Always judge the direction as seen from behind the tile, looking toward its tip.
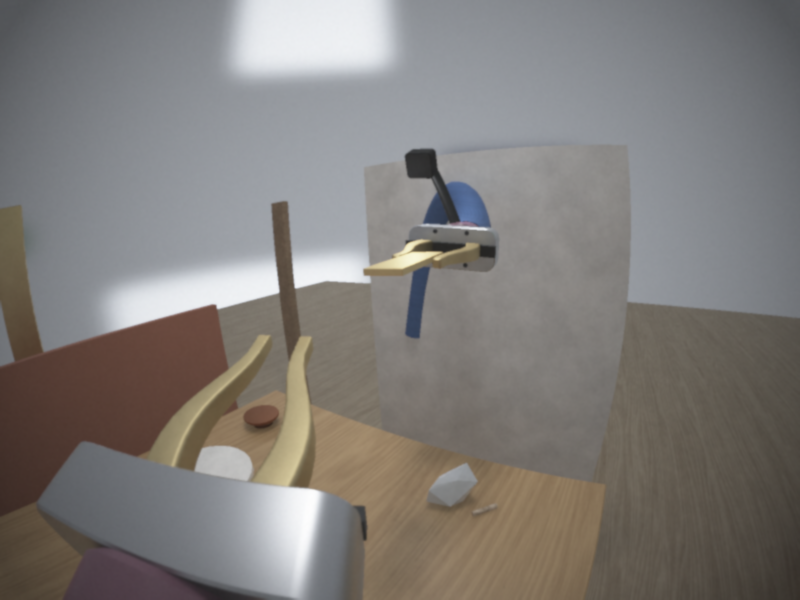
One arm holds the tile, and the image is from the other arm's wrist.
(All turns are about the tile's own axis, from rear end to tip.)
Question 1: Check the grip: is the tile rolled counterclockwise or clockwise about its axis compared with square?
Clockwise

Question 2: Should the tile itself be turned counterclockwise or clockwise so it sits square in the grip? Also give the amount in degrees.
Counterclockwise, 5°
